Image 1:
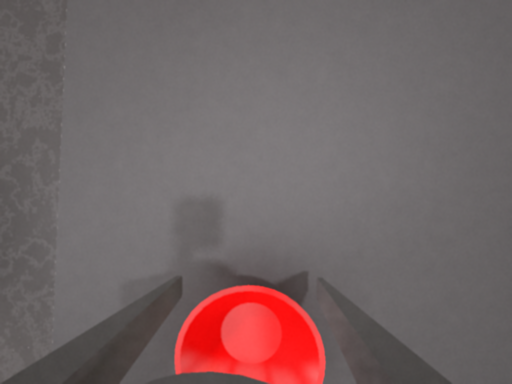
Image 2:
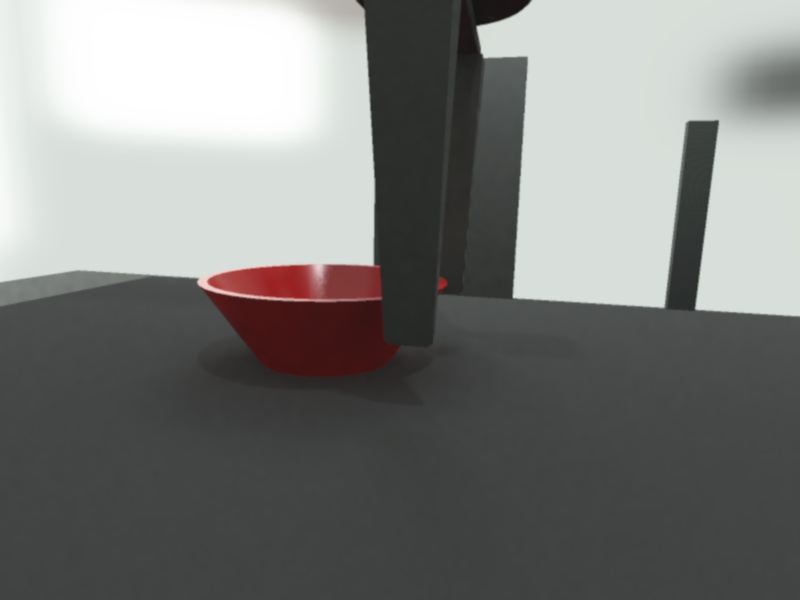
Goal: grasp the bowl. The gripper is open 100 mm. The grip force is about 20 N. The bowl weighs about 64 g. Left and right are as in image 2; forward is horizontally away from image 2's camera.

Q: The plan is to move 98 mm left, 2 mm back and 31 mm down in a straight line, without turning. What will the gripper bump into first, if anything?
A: The bowl
